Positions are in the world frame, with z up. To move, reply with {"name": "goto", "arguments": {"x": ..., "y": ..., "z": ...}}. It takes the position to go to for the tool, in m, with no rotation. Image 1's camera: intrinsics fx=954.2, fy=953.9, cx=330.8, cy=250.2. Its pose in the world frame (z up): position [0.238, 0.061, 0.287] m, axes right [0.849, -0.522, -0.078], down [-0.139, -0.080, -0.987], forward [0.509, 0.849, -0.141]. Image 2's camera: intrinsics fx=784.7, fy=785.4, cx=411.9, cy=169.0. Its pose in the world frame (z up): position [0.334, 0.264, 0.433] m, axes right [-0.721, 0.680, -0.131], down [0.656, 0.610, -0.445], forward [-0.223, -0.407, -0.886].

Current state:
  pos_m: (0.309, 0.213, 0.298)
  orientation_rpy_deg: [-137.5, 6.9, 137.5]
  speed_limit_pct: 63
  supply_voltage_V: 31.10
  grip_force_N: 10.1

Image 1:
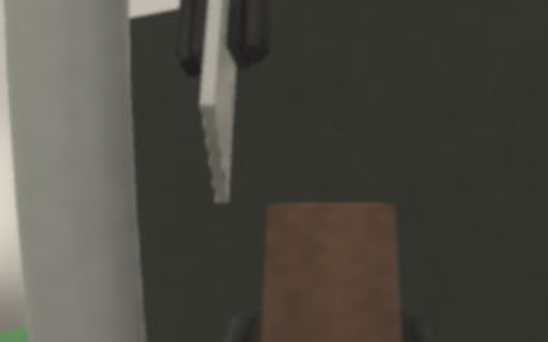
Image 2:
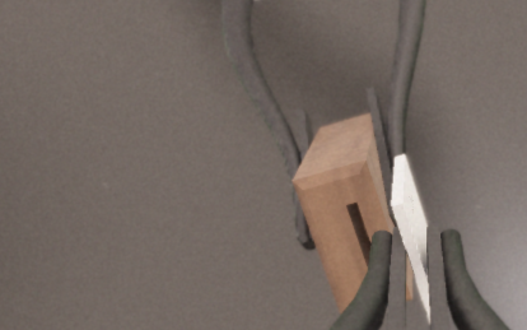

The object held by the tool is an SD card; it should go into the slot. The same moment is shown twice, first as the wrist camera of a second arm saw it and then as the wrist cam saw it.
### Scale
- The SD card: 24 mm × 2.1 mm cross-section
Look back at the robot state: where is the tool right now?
(0.309, 0.213, 0.298)
